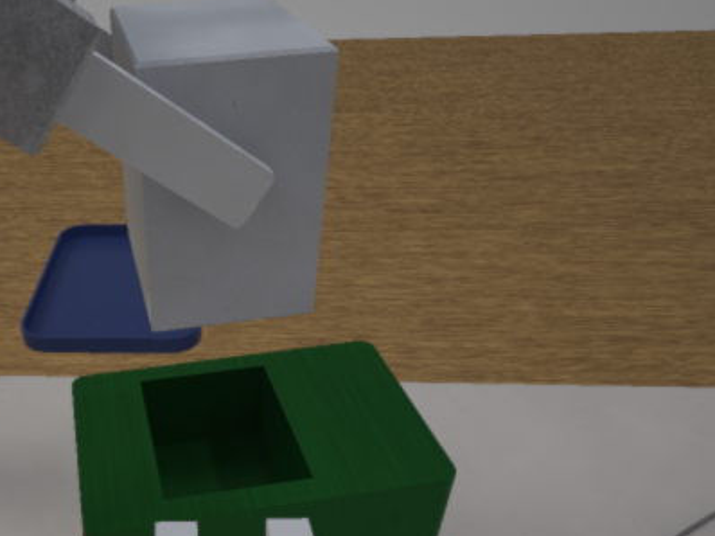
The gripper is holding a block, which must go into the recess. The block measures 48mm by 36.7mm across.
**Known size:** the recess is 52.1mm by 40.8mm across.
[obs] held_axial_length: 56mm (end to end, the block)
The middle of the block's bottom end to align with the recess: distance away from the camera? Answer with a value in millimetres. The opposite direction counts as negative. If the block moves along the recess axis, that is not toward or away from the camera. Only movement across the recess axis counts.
0.3

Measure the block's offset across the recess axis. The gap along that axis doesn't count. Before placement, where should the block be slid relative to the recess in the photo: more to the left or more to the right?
It should be slid more to the right.

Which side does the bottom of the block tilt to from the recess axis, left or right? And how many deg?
0°

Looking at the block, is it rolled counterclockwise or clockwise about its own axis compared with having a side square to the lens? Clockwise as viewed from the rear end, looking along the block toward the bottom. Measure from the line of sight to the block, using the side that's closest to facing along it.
counterclockwise
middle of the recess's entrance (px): (219, 425)
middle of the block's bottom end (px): (212, 271)
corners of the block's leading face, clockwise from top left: (131, 237), (257, 223), (308, 313), (155, 332)
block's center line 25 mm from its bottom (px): (211, 175)
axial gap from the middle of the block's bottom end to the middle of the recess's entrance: 51.5 mm
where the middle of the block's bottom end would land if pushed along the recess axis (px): (213, 426)
